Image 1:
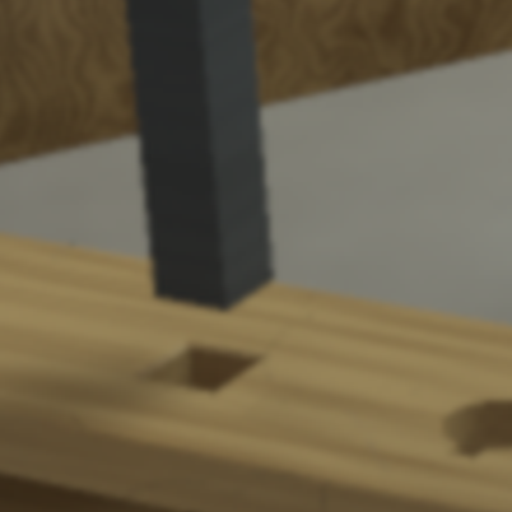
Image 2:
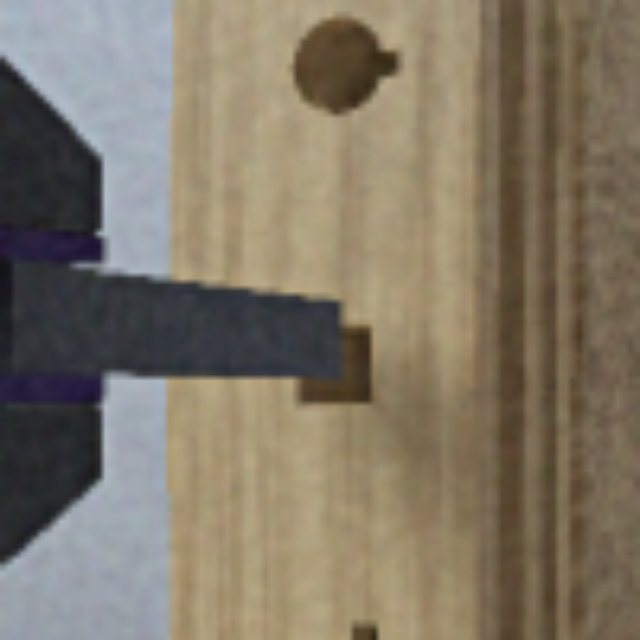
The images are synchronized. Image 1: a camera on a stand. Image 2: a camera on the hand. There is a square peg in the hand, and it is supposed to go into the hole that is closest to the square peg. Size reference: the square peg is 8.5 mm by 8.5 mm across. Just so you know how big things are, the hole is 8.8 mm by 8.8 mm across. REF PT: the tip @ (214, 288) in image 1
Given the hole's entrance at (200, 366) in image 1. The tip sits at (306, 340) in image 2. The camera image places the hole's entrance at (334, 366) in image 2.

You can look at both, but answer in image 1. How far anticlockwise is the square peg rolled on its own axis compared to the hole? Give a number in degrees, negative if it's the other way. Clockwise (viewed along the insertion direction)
+0.2
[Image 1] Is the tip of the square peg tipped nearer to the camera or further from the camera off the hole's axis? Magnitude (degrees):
0.8° further
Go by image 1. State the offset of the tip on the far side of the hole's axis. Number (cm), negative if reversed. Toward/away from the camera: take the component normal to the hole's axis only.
-0.2
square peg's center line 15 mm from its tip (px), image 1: (201, 145)
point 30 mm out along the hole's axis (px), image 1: (172, 80)
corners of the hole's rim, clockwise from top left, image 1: (138, 375), (188, 342), (261, 356), (212, 390)
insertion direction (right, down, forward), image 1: [0.03, 0.89, 0.46]
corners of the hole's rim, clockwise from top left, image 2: (298, 327), (370, 327), (370, 405), (298, 405)
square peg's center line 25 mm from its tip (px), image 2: (206, 333)
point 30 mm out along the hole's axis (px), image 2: (219, 365)
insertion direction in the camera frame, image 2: [0.23, 0.00, 0.97]
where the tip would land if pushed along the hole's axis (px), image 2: (337, 341)
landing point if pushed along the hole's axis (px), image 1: (222, 371)
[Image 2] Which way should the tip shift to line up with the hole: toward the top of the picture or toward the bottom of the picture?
down
